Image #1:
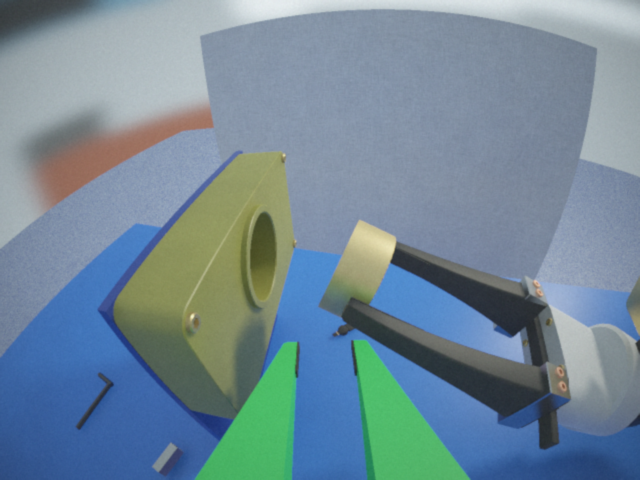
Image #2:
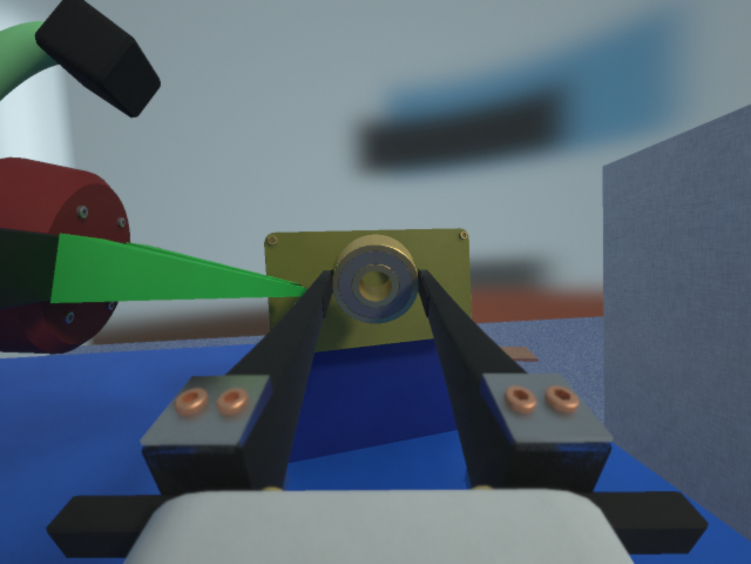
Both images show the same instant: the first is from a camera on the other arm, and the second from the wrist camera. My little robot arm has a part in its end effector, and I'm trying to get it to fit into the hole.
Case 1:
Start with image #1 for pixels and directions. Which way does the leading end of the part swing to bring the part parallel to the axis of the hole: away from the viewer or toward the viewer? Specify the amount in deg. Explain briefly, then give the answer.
If it were straight, the part would be seen about 87° from end-on
It's seen about 90° from end-on
Its rear end leans 90 - 87 = 3° away from the viewer, so its leading end points toward the viewer
Answer: 3 degrees away
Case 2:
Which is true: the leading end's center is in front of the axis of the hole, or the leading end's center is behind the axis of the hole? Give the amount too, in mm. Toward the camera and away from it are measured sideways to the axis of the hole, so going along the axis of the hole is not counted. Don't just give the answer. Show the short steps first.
Image #1: leading end at [338, 263], hole at [265, 256]
Image #2: leading end at [375, 273], hole at [373, 275]
Let g be the gap along the axis, d the offset away from image #1's camera, and s the offset downward in image #1
s ≈ 2.5 mm
In image #1 it looks 34.1 mm out along the axis: 0.96 g + 0.3 d = 34.1
In image #2 it looks 1.0 mm out along the axis: 0.23 g + 0.84 d - 0.49 s = 1.0
Solving: g = 37.9 mm, d = -7.7 mm
Answer: 7.7 mm in front
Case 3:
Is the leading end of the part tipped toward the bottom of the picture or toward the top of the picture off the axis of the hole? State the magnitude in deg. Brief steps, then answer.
Leading end at [338, 263]
10 mm back along its center line: [357, 272]
If it were straight, that would be at [360, 263]
The difference has a component of 8.9 px toward the bottom of the picture
At about 2.13 px/mm, that's 8.9 / 2.13 = 4.2 mm
Its rear end leans asin(4.2 / 10) = 25° that way, so its leading end points toward the top of the picture
Answer: 25 degrees up
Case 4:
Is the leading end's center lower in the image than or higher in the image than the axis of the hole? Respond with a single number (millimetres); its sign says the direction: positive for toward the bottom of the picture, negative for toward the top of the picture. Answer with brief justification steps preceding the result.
Leading end at [338, 263], hole at [265, 256]
Gap along the axis ≈ 38.1 mm
Pushed straight in, it lands at [260, 261]
Its miss has a component of 5.0 px toward the bottom of the picture
Scale that way ≈ 1.98 px/mm
Offset = 5.0 / 1.98 = 2.5 mm
Answer: +2.5
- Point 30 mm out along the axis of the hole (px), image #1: [323, 257]
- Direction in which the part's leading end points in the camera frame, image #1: [-0.90, -0.43, 0.10]
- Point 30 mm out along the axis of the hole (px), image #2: [384, 277]
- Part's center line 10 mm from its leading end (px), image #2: [375, 279]
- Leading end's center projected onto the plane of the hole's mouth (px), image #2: [362, 272]
